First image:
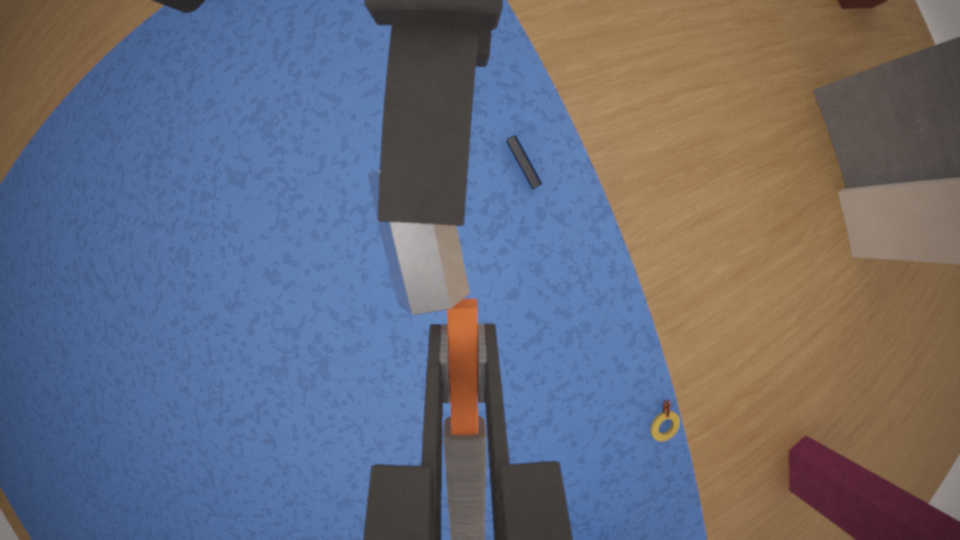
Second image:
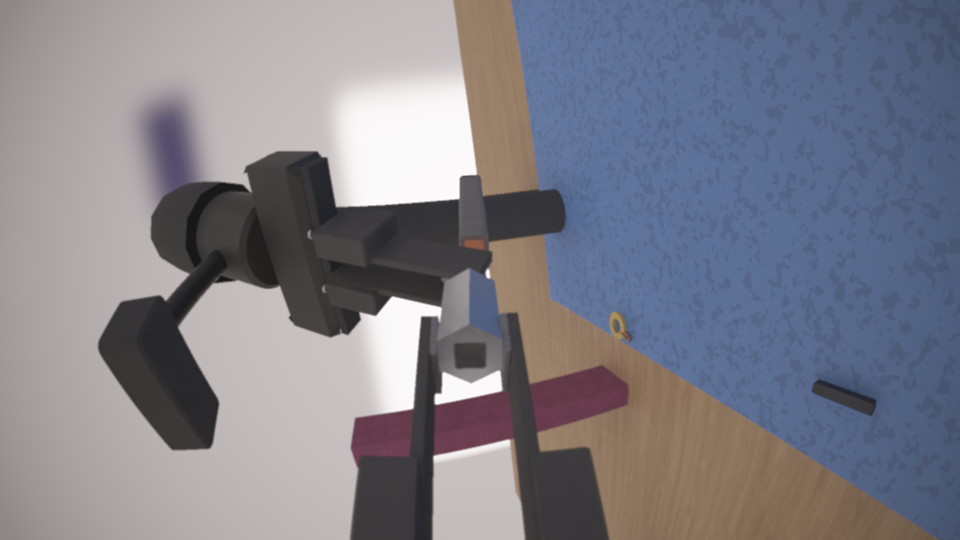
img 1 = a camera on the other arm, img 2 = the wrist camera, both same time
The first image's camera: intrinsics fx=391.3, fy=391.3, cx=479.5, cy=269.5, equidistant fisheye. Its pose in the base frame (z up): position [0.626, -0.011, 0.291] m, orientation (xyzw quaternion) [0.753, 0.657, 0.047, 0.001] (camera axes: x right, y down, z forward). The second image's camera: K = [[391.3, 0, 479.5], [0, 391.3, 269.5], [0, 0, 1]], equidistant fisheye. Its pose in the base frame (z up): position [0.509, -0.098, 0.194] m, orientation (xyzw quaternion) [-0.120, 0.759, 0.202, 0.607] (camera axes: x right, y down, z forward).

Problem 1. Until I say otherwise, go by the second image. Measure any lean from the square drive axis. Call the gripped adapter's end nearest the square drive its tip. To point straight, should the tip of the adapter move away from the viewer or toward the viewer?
toward

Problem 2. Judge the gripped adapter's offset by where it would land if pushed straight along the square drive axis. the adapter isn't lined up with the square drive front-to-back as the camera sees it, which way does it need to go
back, away from the camera

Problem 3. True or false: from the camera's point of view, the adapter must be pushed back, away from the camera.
True

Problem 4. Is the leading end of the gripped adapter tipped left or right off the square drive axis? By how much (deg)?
Right, 1 degree

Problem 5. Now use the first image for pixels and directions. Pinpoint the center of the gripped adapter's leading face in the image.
[434, 300]

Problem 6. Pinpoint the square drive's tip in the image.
[462, 303]

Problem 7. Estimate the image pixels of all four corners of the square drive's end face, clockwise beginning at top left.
[447, 298], [476, 298], [477, 308], [446, 308]

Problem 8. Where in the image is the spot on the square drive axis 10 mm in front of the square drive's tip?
[461, 273]

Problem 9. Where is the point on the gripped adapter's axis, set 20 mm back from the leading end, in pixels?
[419, 238]

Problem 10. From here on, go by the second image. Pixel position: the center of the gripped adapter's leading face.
[470, 294]

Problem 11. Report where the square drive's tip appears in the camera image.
[477, 307]

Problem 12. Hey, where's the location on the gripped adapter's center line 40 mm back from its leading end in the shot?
[470, 351]

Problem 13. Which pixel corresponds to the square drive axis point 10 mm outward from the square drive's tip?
[478, 323]

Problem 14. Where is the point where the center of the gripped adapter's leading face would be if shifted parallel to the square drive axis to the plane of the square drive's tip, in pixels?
[470, 290]

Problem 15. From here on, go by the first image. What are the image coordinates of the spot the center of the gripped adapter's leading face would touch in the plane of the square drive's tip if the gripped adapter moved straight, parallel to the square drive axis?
[434, 307]

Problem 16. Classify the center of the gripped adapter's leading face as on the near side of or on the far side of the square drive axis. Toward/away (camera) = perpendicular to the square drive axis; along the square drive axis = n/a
Near side

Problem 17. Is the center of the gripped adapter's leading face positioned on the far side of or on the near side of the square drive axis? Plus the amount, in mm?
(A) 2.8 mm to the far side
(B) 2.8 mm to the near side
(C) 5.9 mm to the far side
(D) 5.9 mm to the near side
B
